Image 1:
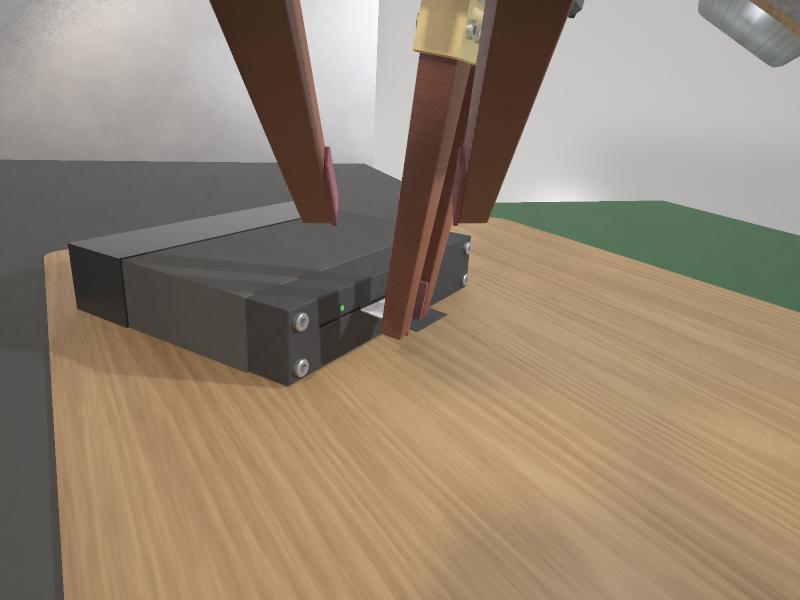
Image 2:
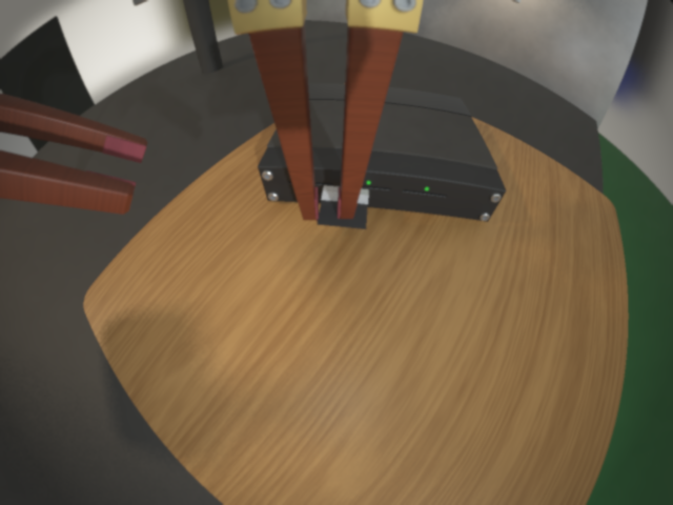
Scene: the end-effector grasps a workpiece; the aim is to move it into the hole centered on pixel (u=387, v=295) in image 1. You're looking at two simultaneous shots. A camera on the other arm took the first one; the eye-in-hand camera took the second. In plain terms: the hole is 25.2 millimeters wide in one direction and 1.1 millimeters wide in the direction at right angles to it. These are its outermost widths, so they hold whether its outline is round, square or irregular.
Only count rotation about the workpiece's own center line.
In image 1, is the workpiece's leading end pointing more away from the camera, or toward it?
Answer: away
